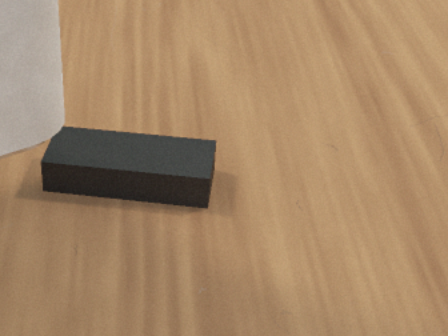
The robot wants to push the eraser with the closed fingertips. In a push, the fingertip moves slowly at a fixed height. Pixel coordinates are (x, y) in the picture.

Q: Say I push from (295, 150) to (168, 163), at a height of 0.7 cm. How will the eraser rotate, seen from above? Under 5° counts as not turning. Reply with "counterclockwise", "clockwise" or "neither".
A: neither
